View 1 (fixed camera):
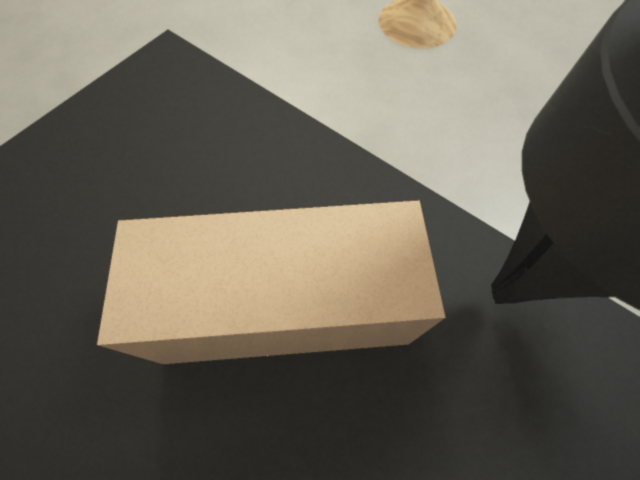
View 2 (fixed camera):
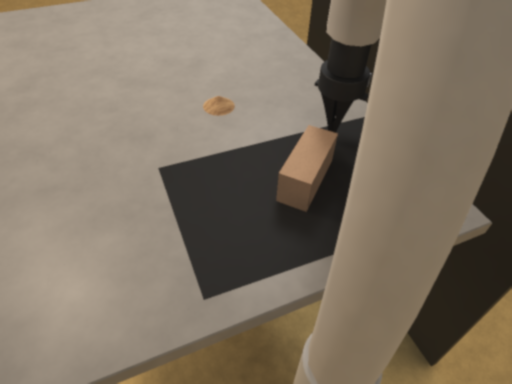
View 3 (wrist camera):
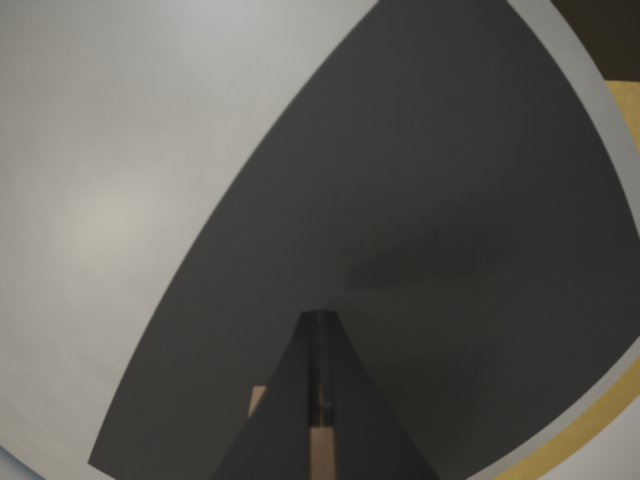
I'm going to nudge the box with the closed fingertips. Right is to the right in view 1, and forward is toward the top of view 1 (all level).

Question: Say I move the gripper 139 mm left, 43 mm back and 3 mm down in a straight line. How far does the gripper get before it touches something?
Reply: About 39 mm
